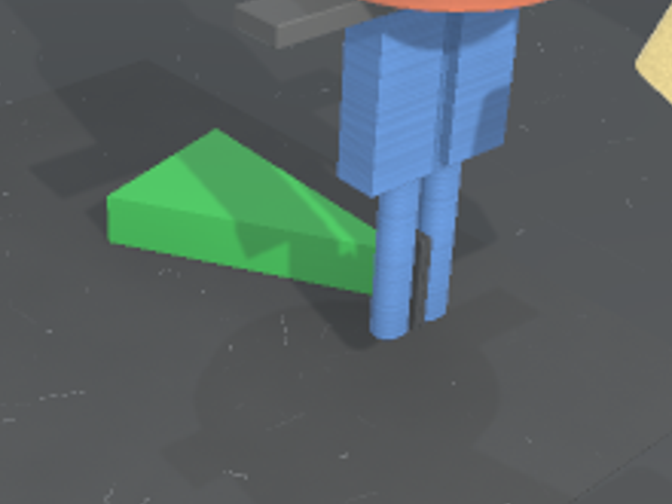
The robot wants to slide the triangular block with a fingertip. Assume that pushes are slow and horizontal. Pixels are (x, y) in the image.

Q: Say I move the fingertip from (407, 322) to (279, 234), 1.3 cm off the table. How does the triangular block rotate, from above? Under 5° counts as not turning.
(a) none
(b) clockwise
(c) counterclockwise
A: c
